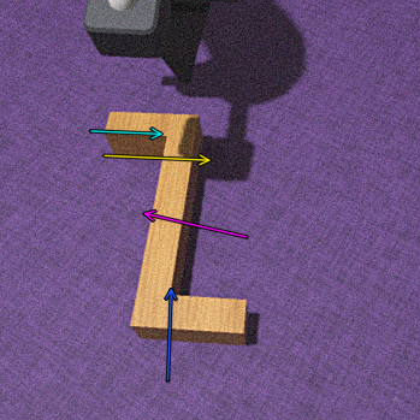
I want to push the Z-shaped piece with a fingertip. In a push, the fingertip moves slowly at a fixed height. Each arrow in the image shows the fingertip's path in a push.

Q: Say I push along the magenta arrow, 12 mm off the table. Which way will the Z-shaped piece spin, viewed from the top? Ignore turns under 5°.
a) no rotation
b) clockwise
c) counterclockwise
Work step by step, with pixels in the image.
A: The push goes from [246, 237] to [144, 213].
In the image, it goes mostly left.
The center of mass is at [172, 218].
The push's line passes through the center of mass.
Pushing left, through the center of mass, slides it with almost no turn.
Answer: a
